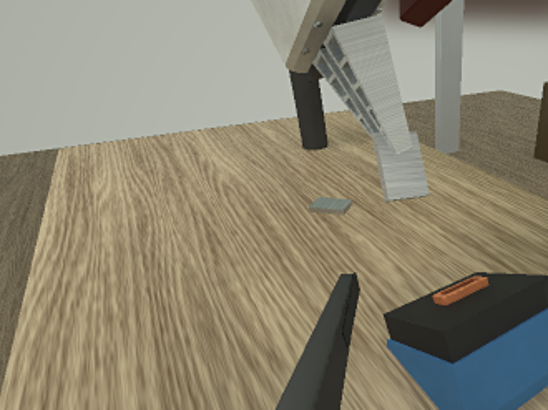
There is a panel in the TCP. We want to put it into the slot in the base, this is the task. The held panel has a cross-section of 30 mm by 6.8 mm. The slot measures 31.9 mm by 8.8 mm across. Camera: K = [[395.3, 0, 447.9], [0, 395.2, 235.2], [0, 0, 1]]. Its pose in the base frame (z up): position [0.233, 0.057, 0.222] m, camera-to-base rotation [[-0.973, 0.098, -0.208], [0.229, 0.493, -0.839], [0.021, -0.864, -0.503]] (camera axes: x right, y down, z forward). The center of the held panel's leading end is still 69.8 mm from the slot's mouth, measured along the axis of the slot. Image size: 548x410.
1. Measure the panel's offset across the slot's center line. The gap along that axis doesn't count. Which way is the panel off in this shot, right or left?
It's off to the left.
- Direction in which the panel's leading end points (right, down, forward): [0.20, 0.98, -0.02]
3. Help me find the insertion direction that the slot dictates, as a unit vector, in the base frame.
[-0.20, 0.43, -0.88]
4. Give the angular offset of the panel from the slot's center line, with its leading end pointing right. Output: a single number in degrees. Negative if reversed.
-5
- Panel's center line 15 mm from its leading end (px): (403, 176)
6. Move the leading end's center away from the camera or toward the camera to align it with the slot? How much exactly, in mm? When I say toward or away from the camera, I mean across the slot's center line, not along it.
Can't tell exactly from this view: probably between 5.0 mm toward and 15.0 mm away. A closer look or another angle would help.
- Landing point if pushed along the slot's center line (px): (436, 297)
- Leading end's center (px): (407, 198)
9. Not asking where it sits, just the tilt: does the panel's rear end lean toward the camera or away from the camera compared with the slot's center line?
Away
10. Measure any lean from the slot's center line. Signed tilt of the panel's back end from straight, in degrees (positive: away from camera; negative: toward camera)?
+7°
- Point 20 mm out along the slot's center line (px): (452, 259)
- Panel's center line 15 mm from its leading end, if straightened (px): (401, 176)
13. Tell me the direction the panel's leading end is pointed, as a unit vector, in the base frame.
[-0.09, 0.54, -0.83]
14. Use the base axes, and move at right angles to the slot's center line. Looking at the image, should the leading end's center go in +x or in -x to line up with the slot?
-x
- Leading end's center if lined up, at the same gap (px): (432, 191)
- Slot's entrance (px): (459, 286)
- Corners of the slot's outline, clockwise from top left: (438, 293), (473, 278), (480, 278), (445, 294)
